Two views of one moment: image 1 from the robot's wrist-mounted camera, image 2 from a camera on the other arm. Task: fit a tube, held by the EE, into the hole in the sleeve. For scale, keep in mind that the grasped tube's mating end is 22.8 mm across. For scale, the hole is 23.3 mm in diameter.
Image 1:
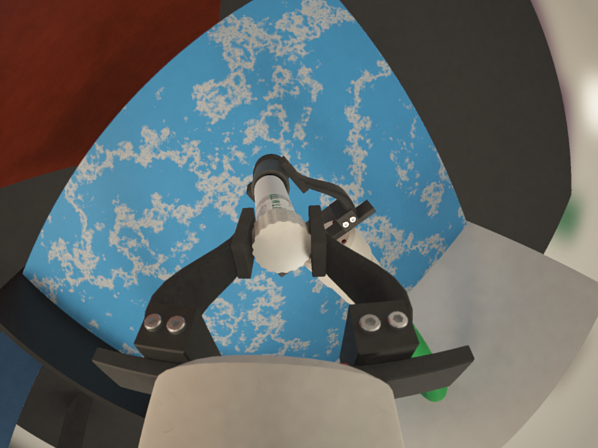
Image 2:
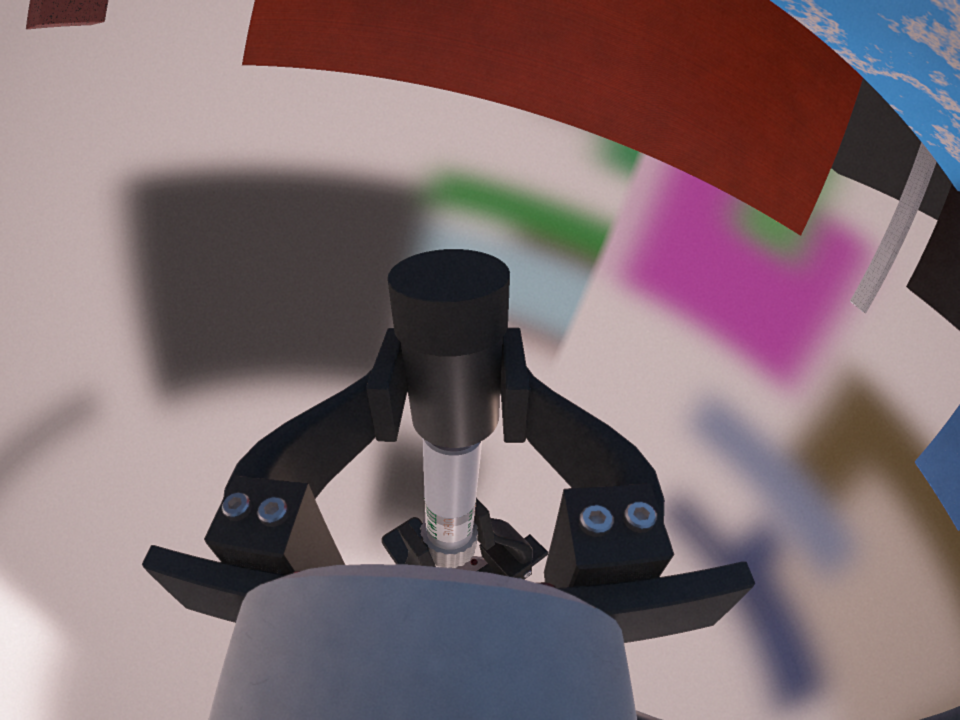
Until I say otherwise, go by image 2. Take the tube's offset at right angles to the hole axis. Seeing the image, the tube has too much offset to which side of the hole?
The left
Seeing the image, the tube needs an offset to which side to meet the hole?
The right
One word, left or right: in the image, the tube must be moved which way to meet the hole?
right
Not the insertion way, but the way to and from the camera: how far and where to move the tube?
2.8 mm closer to the camera
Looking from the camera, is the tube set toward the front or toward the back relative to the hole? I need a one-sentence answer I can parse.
It is set toward the back.
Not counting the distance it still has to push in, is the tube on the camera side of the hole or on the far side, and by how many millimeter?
On the far side, 2.8 mm.
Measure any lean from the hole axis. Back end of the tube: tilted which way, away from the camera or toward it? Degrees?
Toward the camera, 3°
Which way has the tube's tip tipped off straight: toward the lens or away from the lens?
Away from the lens, by 3°.
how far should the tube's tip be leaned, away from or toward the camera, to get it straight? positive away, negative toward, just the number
-3°
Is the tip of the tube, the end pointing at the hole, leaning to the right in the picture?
Yes
